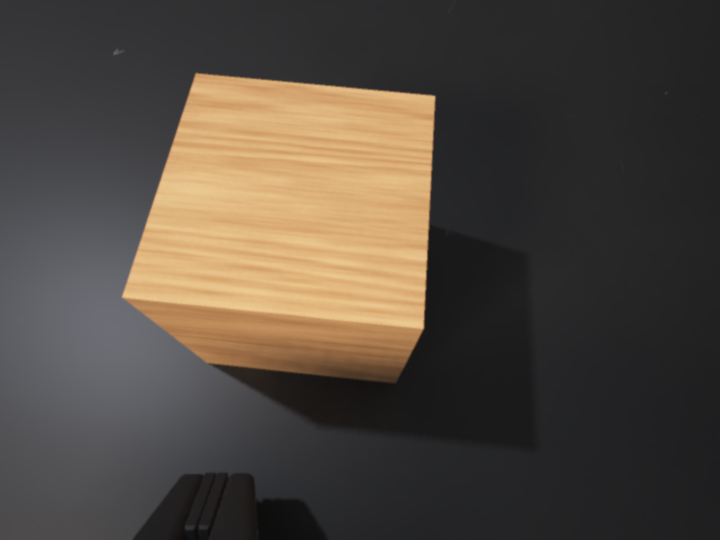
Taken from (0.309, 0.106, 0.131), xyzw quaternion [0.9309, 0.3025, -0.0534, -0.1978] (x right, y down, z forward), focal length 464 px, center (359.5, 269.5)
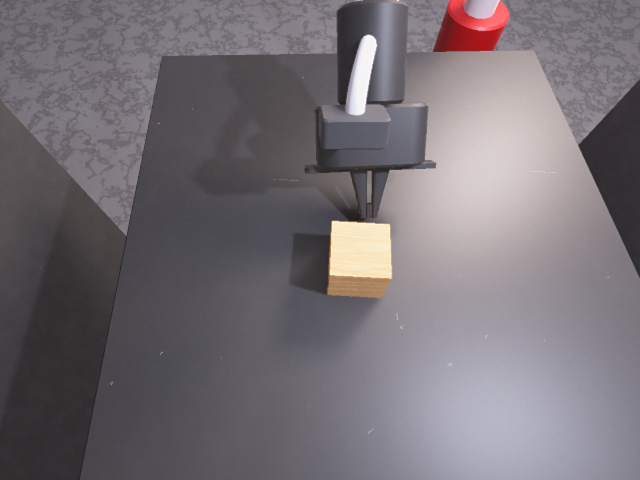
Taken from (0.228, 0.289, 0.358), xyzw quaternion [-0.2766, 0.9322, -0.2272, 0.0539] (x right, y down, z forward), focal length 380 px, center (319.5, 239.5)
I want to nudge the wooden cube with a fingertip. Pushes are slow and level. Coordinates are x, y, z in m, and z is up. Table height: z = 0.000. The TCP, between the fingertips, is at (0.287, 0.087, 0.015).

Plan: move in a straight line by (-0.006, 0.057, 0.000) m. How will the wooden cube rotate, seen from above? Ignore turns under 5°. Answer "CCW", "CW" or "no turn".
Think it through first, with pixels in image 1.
The push goes from (218, 483) to (345, 279).
In image 1, it goes mostly up.
The center of mass is at (307, 245). Projected to the push's height, it's at (310, 264).
The push's line passes right of the center of mass.
Pushing up, right of the center of mass, turns it counterclockwise.
Answer: CCW

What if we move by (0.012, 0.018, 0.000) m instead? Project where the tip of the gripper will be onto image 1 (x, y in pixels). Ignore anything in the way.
(308, 448)
